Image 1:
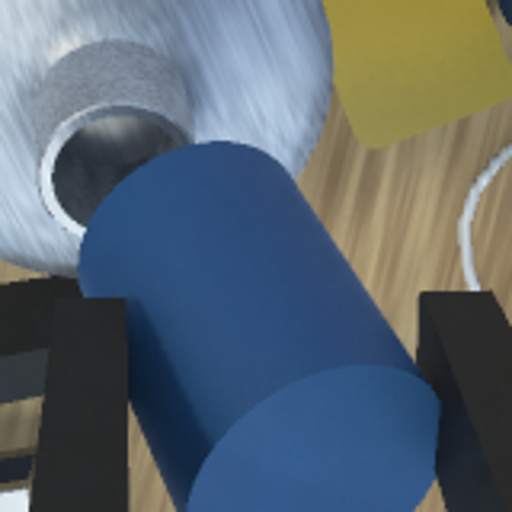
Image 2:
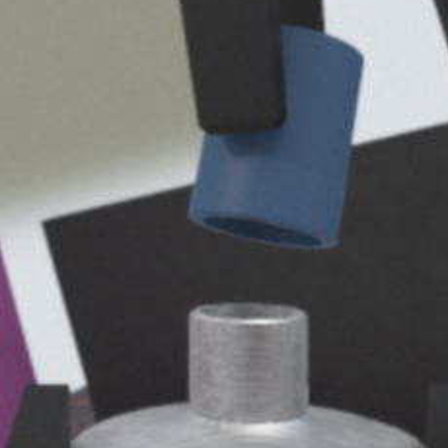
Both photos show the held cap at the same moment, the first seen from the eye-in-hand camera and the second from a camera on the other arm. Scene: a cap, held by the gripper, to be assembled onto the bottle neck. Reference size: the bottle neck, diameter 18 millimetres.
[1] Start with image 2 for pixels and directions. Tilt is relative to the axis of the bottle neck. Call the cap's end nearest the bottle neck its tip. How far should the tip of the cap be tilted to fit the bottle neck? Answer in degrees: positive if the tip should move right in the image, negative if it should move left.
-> +10.4°

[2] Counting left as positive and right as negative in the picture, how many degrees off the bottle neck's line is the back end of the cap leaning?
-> -10.4°

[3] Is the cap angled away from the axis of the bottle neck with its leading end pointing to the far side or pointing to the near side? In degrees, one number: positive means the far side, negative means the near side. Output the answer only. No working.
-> -12.4

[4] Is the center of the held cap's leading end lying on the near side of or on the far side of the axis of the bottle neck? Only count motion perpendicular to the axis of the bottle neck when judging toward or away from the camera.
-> Far side

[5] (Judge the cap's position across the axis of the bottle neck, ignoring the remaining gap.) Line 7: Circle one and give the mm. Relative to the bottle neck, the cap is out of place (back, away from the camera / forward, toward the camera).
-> Back, away from the camera, 6.2 mm
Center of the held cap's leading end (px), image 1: (190, 239)
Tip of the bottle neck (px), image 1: (119, 176)
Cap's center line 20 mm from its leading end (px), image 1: (266, 380)
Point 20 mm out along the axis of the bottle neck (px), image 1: (131, 287)
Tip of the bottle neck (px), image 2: (247, 311)
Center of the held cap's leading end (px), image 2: (261, 231)
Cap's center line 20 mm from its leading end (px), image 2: (281, 115)
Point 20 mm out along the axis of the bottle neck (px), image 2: (247, 182)
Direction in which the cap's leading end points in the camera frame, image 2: [-0.20, 0.94, -0.28]
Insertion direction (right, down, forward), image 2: [0.00, 1.00, -0.09]
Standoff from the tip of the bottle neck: 11.9 mm
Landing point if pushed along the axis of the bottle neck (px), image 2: (261, 306)
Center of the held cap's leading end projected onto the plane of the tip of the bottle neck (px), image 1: (178, 176)

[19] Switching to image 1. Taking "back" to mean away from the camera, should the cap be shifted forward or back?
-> forward

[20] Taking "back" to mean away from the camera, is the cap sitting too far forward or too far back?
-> too far back

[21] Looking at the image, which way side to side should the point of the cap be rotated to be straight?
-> Right

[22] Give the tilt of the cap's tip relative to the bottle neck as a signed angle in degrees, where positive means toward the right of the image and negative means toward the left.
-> -13.7°
